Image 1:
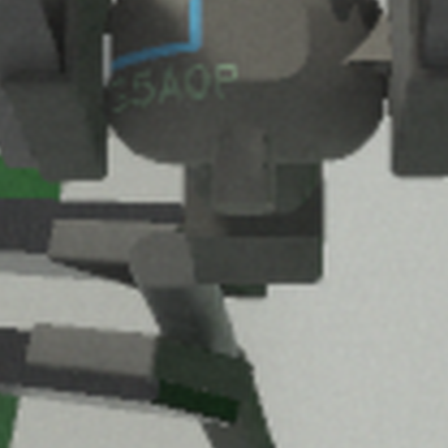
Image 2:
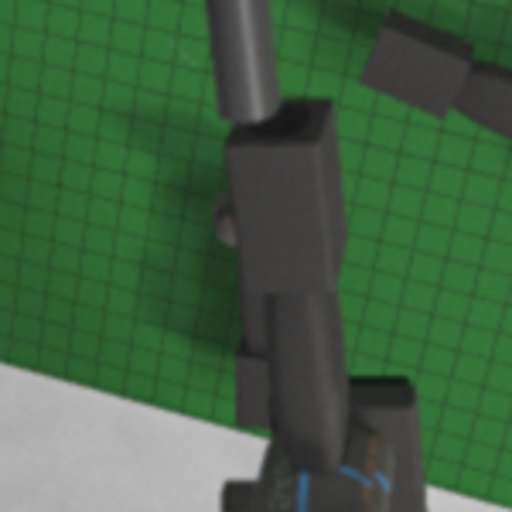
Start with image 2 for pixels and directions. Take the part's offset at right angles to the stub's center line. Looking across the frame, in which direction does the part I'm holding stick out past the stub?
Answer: To the right.
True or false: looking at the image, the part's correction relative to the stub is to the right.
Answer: False
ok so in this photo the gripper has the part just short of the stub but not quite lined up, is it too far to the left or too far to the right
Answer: too far to the right
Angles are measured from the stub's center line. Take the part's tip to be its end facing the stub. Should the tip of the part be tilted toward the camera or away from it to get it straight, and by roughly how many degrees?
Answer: Away from the camera, 2°
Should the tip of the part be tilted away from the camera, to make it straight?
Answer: Yes
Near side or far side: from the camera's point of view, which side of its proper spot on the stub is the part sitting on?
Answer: Far side
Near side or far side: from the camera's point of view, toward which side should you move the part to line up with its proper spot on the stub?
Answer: Near side
